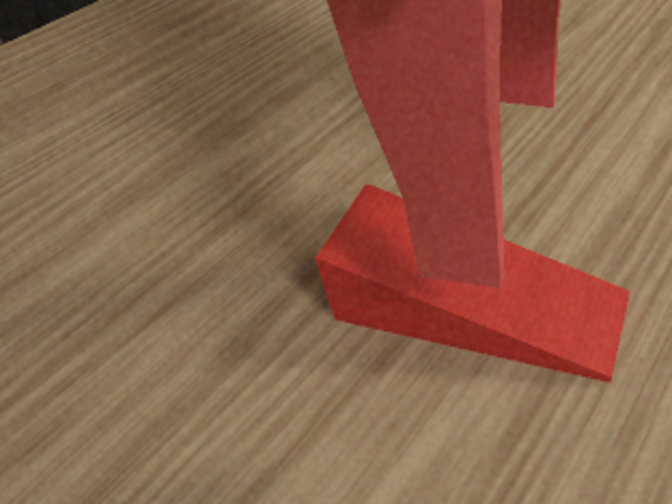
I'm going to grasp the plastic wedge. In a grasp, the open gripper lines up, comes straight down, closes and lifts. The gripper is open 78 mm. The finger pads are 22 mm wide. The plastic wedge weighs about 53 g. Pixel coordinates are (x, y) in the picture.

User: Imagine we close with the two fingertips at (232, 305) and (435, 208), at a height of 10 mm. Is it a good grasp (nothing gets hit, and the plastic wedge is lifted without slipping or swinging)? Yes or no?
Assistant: No
